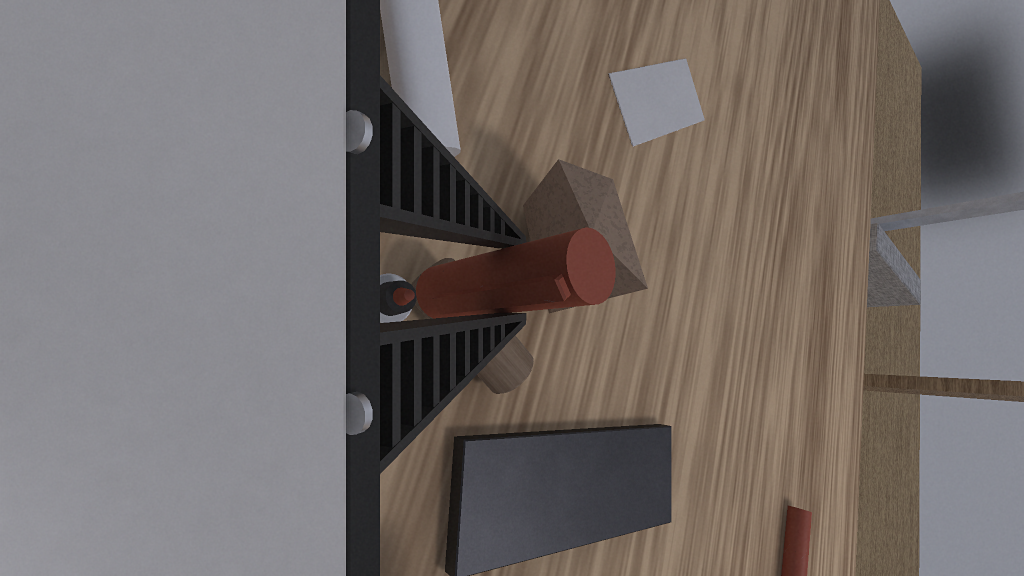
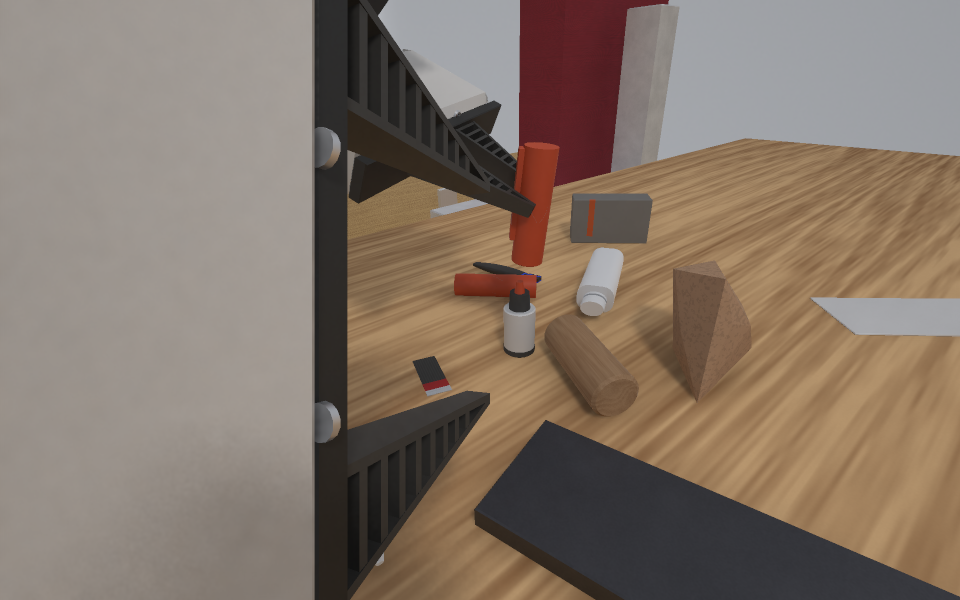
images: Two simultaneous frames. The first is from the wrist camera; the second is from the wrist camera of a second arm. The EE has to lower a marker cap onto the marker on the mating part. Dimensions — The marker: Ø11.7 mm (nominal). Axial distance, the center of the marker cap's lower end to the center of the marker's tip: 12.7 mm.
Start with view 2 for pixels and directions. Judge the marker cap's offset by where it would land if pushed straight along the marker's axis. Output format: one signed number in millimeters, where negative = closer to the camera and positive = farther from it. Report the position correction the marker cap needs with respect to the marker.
1.8
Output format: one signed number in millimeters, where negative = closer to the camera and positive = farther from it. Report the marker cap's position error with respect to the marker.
-1.8
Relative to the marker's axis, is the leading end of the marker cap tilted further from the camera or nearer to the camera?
Further
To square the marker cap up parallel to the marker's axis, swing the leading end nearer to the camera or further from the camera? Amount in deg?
2° nearer
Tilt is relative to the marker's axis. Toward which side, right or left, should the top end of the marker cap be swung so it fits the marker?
left
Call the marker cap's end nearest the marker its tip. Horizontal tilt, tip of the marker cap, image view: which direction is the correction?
Right
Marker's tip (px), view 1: (409, 295)
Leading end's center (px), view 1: (439, 292)
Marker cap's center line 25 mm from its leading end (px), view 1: (493, 283)
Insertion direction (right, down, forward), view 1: [-0.59, 0.09, 0.80]
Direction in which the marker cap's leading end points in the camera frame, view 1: [-0.67, 0.10, 0.74]
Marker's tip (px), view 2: (519, 281)
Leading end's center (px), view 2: (526, 260)
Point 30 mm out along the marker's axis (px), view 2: (520, 227)
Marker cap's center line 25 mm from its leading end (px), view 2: (532, 213)
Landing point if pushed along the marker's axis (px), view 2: (526, 282)
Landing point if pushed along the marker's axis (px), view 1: (420, 296)
